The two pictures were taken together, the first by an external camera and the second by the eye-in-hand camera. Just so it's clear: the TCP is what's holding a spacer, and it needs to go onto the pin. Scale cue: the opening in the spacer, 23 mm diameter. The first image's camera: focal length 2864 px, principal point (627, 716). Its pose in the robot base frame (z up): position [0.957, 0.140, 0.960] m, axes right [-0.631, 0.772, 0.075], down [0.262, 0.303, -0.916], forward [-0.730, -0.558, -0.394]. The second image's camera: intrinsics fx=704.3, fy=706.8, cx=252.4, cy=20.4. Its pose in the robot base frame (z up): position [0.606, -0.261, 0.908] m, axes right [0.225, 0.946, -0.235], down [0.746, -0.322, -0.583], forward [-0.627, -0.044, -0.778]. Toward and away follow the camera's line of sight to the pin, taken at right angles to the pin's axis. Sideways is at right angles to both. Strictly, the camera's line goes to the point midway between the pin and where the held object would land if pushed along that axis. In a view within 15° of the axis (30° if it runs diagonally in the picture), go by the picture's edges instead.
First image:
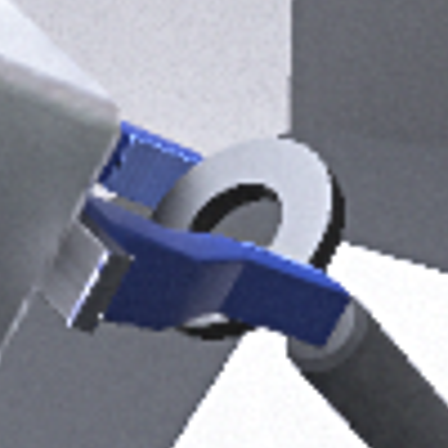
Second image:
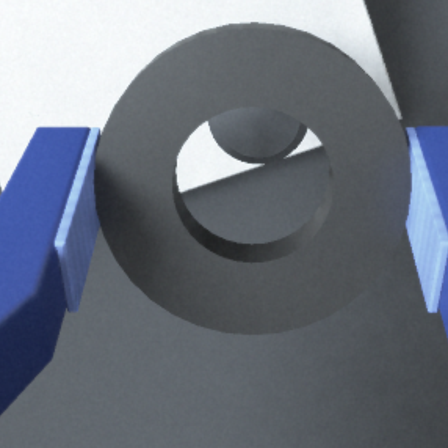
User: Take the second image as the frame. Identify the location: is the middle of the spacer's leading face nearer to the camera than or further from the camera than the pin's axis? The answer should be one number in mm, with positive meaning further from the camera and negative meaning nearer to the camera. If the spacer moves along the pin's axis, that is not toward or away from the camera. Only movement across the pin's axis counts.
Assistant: 0.3
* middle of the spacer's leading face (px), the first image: (248, 246)
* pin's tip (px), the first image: (321, 327)
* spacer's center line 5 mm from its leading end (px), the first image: (235, 232)
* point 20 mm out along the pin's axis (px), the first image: (274, 273)
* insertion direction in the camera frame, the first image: [0.40, 0.44, 0.80]
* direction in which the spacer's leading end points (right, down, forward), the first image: [0.40, 0.44, 0.80]
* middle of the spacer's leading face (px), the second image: (252, 171)
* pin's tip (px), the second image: (258, 117)
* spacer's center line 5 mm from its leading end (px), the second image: (252, 183)
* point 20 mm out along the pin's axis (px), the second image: (259, 150)
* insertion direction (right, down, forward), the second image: [0.00, -0.13, 0.99]
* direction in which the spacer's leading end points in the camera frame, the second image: [-0.01, -0.13, 0.99]
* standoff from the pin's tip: 28.9 mm
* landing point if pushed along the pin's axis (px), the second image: (252, 118)
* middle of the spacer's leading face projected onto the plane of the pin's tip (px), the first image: (317, 325)
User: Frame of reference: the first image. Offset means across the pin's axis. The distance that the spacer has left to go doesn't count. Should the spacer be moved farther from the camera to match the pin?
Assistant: No
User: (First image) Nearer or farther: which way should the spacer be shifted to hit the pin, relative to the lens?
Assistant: Nearer
